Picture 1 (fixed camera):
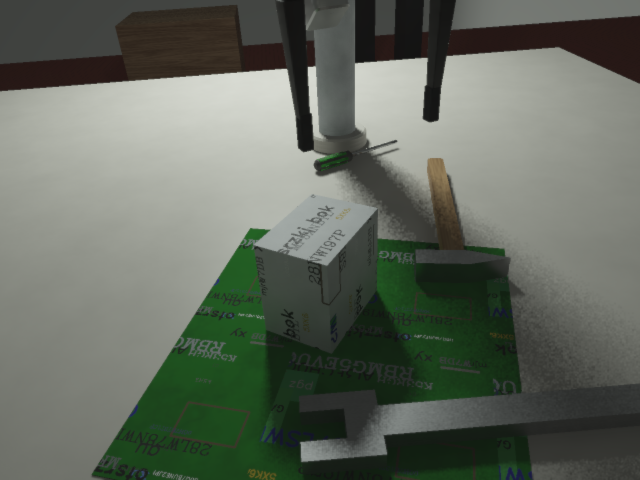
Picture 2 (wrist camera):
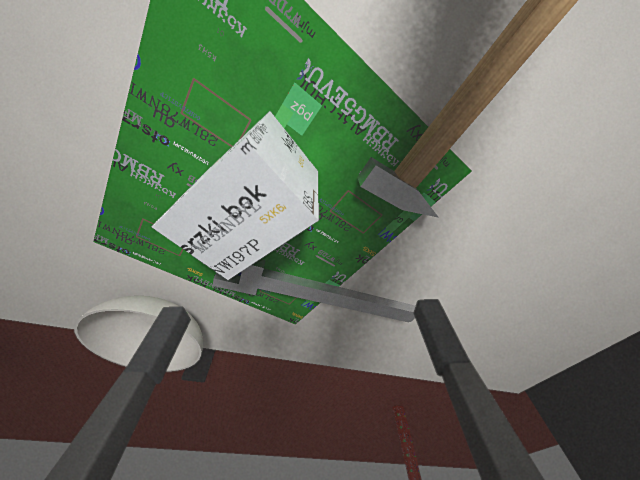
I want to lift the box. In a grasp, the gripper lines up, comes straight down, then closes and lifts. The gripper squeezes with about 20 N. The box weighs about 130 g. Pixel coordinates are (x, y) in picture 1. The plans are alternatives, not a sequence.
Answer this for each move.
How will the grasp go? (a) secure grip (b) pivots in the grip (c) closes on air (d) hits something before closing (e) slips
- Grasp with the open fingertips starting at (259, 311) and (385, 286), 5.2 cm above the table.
e
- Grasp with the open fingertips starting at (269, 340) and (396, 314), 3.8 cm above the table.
c
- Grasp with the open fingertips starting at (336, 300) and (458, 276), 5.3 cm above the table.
d
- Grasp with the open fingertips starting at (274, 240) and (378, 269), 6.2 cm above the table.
a
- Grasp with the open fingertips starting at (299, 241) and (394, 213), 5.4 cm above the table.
d
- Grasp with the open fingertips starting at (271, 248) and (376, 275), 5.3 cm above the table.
a
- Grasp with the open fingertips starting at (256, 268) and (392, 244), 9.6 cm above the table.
c
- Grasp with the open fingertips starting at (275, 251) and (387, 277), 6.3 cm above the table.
a
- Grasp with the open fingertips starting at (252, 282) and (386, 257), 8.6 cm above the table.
e
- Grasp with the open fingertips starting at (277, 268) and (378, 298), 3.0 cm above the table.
a
